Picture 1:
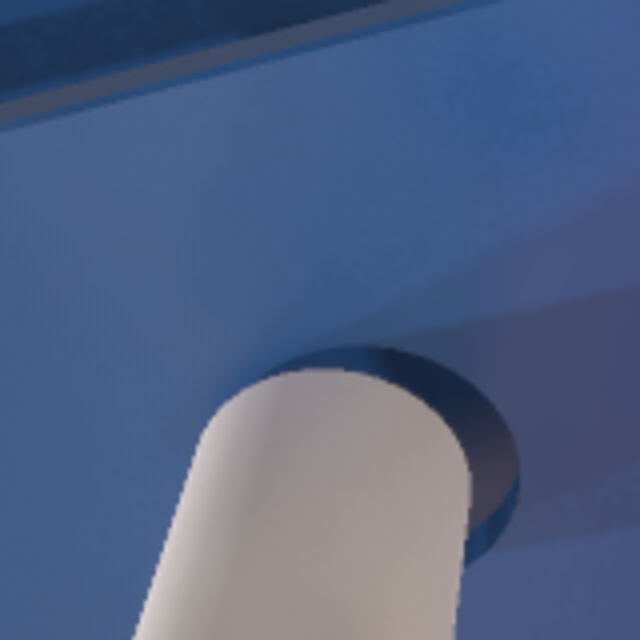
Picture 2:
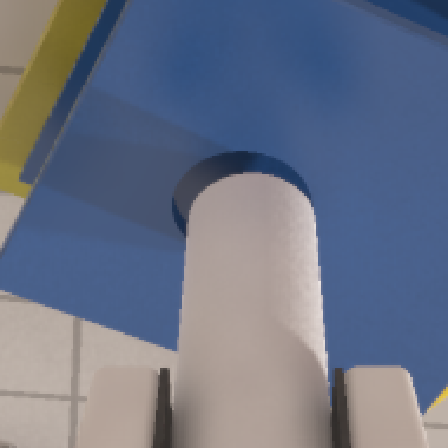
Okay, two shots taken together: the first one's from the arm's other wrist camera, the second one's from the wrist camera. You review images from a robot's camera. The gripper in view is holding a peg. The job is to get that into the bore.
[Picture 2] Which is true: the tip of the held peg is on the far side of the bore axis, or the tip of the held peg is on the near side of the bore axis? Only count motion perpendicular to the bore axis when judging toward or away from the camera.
Far side

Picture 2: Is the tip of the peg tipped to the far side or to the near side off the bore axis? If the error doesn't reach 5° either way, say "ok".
ok
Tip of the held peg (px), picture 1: (332, 483)
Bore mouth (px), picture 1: (368, 471)
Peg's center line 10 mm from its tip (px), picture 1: (300, 623)
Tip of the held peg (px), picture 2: (251, 223)
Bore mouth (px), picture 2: (242, 207)
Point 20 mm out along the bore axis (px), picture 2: (239, 331)
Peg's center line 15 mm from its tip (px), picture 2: (251, 315)
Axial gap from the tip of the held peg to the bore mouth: 1 mm
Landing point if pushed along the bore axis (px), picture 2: (251, 216)
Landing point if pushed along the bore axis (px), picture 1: (335, 467)

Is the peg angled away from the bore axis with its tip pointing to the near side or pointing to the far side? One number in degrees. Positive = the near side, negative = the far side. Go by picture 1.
0

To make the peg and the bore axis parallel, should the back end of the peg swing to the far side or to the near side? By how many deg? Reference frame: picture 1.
0°
